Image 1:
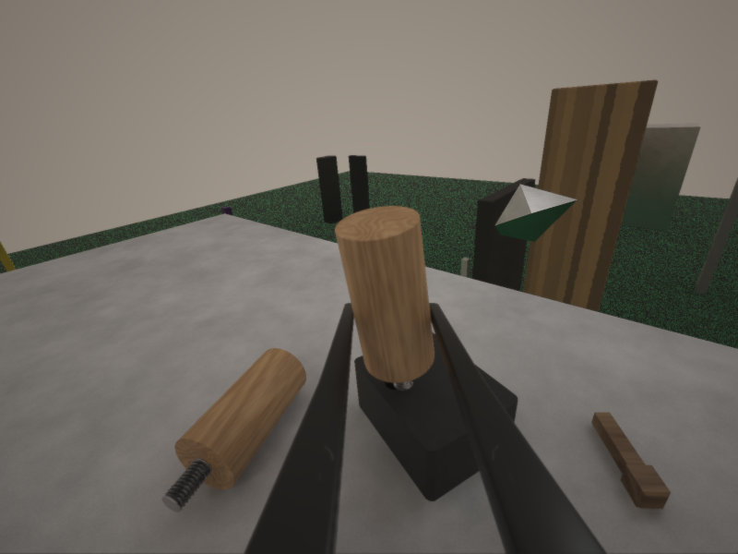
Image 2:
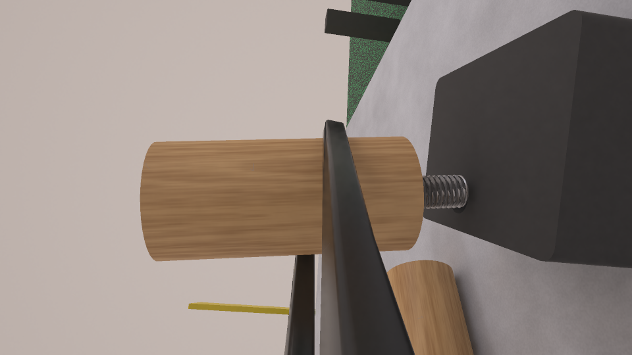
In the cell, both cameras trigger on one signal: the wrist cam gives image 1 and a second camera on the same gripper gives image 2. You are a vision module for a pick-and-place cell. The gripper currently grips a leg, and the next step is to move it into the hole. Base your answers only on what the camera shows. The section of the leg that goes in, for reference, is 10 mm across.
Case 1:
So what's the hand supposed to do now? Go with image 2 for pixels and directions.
Tilt the leg's rear end 7 degrees toward the top of the picture, pivoting on its tip. Move the leg 1 mm toward the bottom of the picture and 5 mm to the far side. Then guide it straight in.
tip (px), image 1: [403, 383]
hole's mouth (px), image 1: [395, 381]
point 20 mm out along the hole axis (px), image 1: [394, 349]
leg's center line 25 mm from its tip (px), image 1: [397, 345]
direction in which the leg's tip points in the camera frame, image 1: [0.17, 0.85, 0.50]
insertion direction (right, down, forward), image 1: [0.07, 0.90, 0.44]
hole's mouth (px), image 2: [459, 195]
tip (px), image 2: [460, 191]
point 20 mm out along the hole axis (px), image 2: [397, 189]
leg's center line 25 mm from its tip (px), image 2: [379, 193]
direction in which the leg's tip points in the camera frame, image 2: [0.99, -0.03, 0.13]
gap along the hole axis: 2 mm
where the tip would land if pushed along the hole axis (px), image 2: [468, 191]
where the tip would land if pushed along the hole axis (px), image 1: [403, 386]
